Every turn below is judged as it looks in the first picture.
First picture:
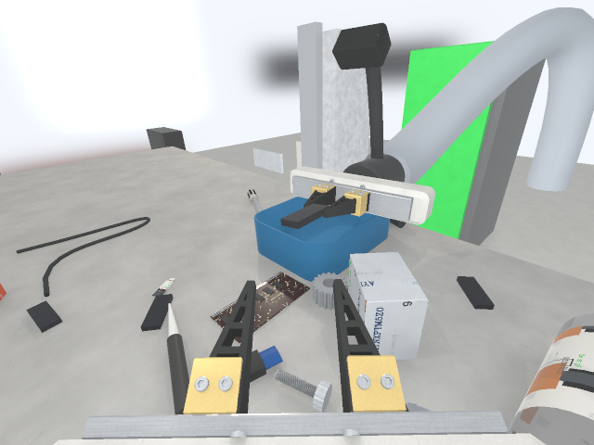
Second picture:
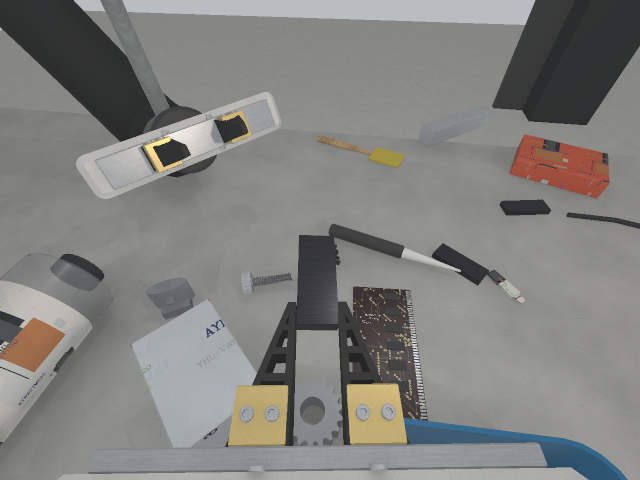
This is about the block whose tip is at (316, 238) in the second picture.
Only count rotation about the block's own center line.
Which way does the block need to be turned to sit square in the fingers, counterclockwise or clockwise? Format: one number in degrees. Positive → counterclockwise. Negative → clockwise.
-5
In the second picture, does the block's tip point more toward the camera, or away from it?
Away
